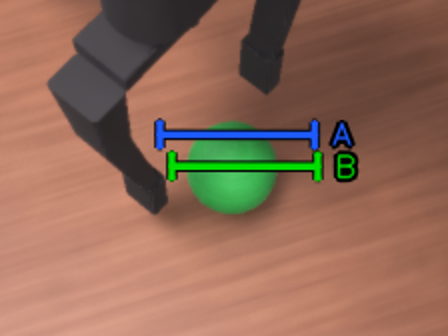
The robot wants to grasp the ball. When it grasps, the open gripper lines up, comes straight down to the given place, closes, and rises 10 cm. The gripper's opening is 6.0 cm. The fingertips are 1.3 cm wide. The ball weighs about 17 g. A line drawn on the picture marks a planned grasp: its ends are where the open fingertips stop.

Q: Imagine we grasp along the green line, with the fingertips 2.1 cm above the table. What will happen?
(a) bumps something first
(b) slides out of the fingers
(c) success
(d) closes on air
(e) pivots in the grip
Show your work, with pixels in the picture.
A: Open fingertips: (171, 165) and (317, 166)
Way in: clear.
The fingers overlap it by 1.6 cm from their tips.
Width at the pads: 3.6 cm
Once gripped, the pads press on it about 10° from head-on.
Weight: about 17 g
Center of mass: (231, 168), 0.1 cm horizontally from the middle of where it's gripped
The pads can hold that.
Answer: c
